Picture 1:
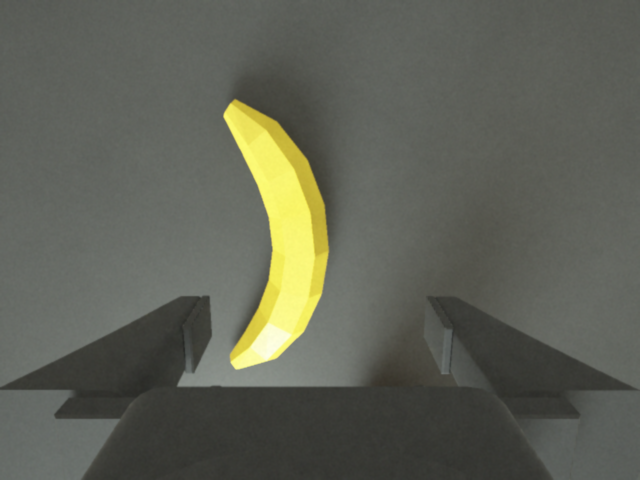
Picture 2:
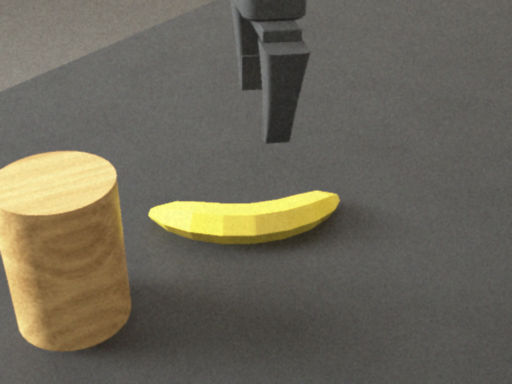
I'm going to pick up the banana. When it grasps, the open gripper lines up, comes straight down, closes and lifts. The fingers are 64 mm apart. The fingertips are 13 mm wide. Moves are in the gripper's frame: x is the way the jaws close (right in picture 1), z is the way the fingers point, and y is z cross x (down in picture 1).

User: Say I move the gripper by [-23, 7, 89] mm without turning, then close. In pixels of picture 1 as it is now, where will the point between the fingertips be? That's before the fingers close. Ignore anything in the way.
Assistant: [270, 253]

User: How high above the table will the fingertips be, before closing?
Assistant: 6 mm

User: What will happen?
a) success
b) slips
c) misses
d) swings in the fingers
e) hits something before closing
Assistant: a

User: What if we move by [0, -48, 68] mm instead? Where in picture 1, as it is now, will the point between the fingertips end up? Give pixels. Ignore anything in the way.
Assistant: [318, 140]
